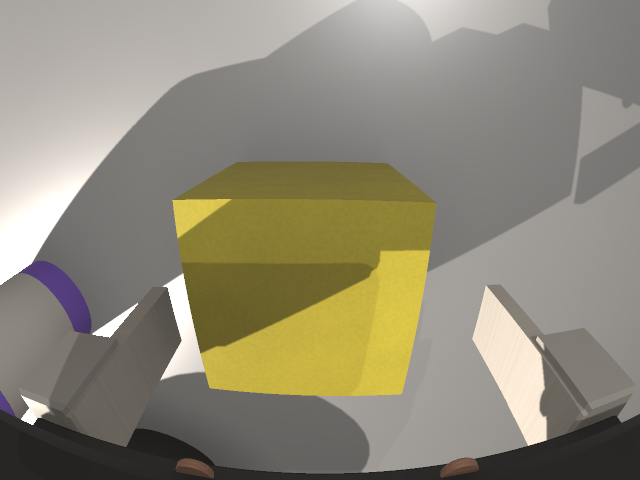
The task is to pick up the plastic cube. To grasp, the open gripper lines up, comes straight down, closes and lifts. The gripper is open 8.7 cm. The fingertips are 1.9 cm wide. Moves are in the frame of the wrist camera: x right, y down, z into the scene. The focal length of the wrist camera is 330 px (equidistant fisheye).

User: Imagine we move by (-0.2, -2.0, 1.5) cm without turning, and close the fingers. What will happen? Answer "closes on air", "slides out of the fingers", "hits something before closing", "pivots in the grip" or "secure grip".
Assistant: secure grip

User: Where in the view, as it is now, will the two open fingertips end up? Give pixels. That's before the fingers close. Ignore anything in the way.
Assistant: (187, 243) and (453, 241)

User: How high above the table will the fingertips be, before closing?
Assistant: 1.7 cm
